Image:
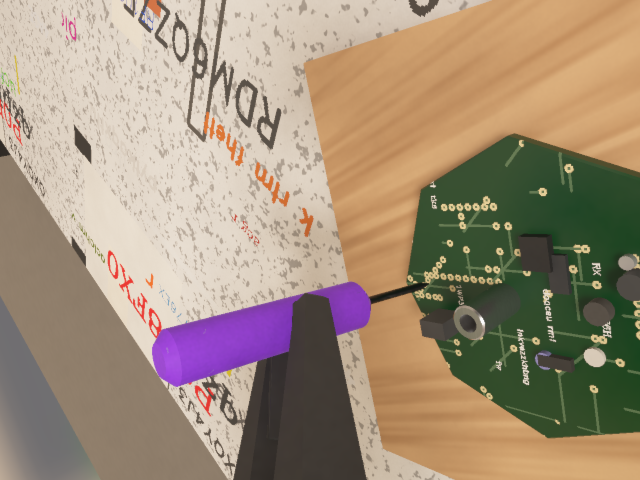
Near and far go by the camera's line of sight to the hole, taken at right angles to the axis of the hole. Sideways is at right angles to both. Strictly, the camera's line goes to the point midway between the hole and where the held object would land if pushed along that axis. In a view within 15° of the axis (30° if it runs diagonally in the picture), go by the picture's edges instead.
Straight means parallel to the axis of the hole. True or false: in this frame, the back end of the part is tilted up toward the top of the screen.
True

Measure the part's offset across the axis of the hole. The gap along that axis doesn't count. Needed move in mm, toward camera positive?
3.6 mm

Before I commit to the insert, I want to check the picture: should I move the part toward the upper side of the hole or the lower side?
Move it toward the lower side in the picture.

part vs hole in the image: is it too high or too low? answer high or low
high
